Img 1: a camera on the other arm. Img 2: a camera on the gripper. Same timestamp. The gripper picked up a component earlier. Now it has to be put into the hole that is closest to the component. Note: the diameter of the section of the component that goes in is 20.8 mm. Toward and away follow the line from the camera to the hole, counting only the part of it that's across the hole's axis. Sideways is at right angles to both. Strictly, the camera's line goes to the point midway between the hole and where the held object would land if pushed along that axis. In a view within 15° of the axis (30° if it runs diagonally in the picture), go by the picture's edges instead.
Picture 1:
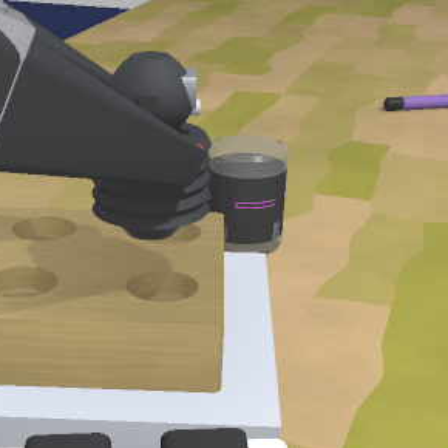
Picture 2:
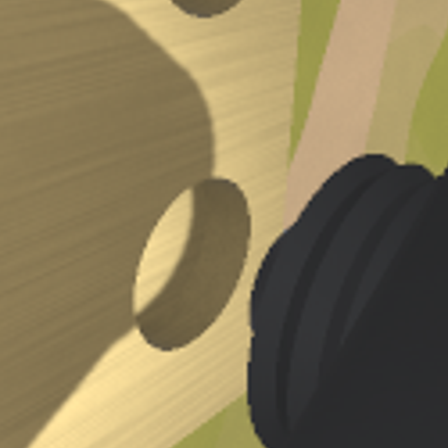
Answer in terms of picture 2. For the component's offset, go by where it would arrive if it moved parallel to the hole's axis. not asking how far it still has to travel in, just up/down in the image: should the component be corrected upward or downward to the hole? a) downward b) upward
a
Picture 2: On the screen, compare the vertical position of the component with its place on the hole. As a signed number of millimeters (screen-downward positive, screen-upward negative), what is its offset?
-1 mm
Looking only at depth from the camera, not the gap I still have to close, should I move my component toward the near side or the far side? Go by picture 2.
Toward the far side.
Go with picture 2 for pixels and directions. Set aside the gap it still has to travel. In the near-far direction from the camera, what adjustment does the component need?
Move it farther from the camera.
